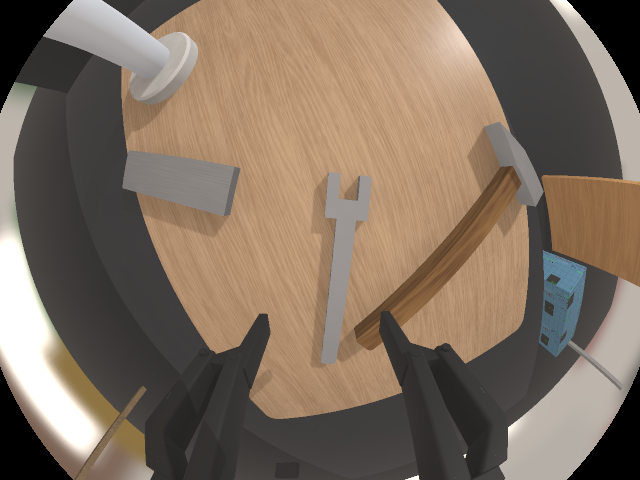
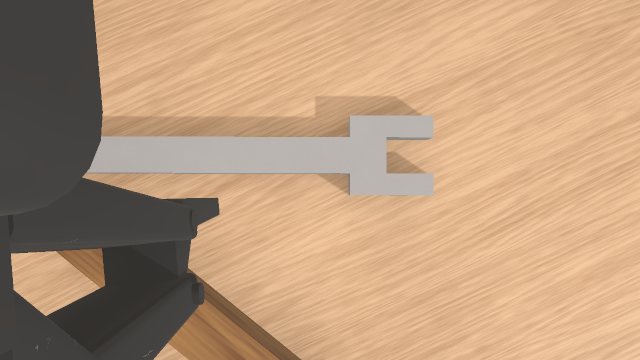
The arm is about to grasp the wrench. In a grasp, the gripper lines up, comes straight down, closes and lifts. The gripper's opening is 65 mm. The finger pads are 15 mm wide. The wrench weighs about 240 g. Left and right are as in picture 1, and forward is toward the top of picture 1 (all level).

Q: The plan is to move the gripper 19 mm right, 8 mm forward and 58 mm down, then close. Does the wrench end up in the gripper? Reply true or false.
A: false

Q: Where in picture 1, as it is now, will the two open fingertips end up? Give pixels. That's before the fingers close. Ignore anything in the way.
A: (307, 275) and (385, 272)

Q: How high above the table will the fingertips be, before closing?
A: 16 mm
